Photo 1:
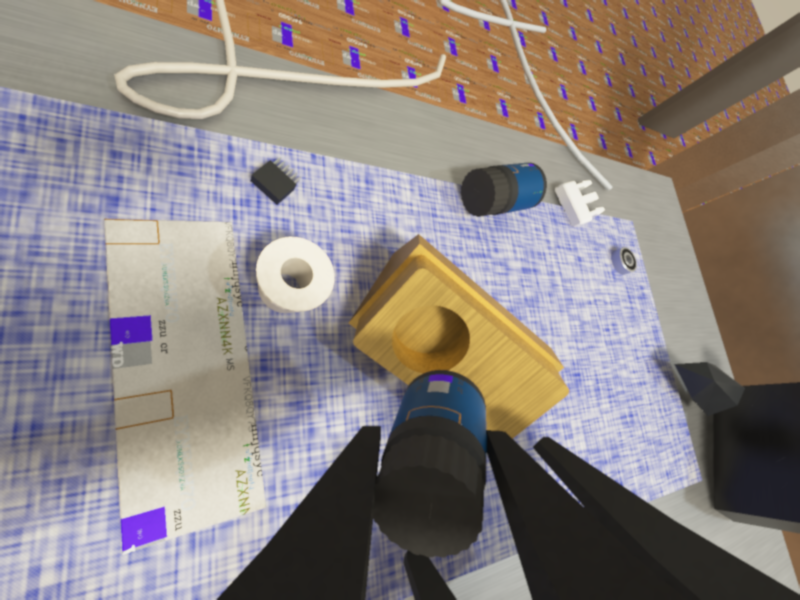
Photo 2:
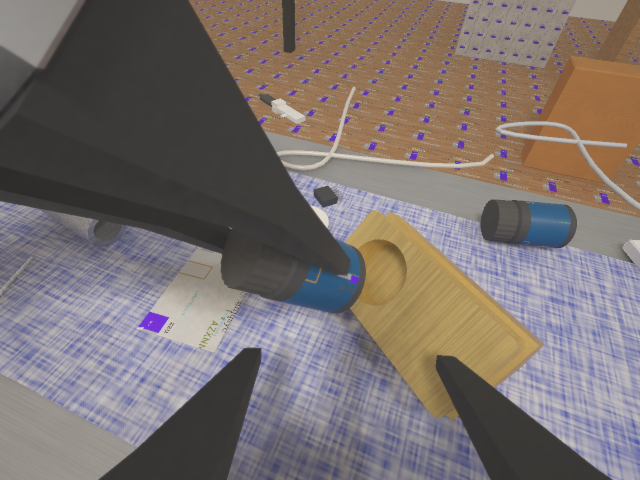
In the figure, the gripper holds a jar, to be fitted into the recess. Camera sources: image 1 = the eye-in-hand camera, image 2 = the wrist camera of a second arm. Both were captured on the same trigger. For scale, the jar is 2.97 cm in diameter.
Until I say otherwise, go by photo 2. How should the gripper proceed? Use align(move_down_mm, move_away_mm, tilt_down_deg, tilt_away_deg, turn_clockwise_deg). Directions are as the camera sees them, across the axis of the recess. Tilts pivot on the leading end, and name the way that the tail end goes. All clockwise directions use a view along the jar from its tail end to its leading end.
align(-7.0, 4.3, 4, -11, 0)
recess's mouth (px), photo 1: (430, 341)
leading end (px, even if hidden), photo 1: (444, 404)
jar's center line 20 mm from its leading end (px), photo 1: (438, 438)
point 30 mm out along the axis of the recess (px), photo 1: (435, 381)
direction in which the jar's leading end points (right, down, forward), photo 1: [0.20, -0.30, 0.93]
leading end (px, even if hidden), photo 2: (342, 279)
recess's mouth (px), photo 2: (375, 271)
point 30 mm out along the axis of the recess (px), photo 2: (342, 262)
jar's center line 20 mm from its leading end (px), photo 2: (306, 268)
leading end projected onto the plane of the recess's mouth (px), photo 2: (380, 286)
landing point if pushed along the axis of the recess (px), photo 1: (437, 356)

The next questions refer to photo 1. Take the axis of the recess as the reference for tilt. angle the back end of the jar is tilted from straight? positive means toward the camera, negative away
+7°

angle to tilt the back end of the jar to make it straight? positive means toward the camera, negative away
-7°
